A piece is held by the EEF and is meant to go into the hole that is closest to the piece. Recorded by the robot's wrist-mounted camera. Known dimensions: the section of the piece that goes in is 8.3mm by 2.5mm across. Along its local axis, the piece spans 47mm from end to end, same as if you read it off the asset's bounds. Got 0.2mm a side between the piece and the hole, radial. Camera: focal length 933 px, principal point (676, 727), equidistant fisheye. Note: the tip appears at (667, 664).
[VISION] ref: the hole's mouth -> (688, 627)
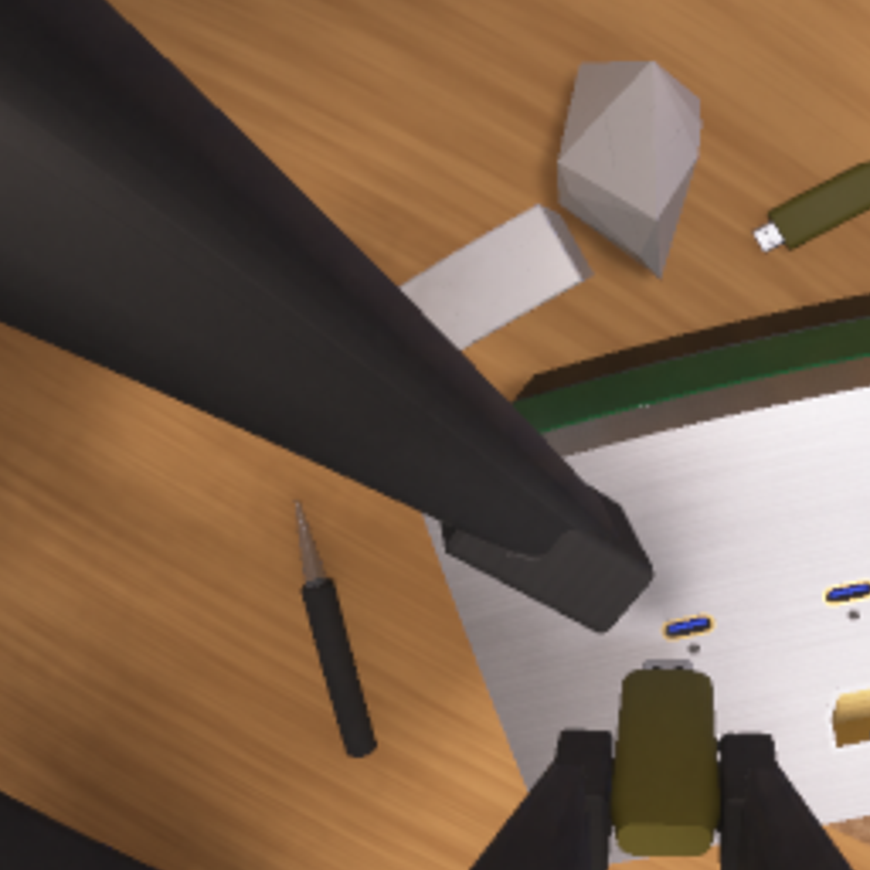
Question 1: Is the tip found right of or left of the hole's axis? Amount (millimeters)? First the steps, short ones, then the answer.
Tip at (667, 664), hole at (688, 627)
Gap along the axis ≈ 10.5 mm
Pushed straight in, it lands at (670, 638)
Its miss has a component of 17.4 px left
Scale that way ≈ 5.7 px/mm
Offset = 17.4 / 5.7 = 3.1 mm
Answer: left, 3.1 mm
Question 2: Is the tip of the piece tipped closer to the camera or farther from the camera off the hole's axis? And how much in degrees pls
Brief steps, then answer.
If it were straight, the piece would be seen about 26° from end-on
It's seen about 28° from end-on
Its rear end leans 28 - 26 = 2° farther from the camera, so its tip points closer to the camera
Answer: closer, 2 degrees
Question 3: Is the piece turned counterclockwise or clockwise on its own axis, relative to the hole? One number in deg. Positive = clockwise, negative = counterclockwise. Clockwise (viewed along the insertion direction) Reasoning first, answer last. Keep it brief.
Across its tip, its midline runs from (643, 664) to (692, 665)
Matched to the hole, that would run from (644, 670) to (691, 659)
So it's rolled about 16° clockwise
Answer: 16
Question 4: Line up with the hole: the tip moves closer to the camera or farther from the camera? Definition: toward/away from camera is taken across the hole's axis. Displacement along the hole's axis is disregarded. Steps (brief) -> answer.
Tip at (667, 664), hole at (688, 627)
Gap along the axis ≈ 10.5 mm
Pushed straight in, it lands at (670, 638)
Its miss has a component of 12.5 px farther from the camera
Scale that way ≈ 5.19 px/mm
Offset = 12.5 / 5.19 = 2.4 mm
Answer: closer
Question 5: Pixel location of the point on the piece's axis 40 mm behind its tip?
(665, 809)
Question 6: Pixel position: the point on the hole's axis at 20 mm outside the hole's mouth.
(685, 679)
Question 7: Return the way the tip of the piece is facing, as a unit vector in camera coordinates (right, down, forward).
[0.00, -0.53, 0.85]
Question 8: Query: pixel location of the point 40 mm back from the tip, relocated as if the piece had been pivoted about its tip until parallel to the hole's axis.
(656, 802)
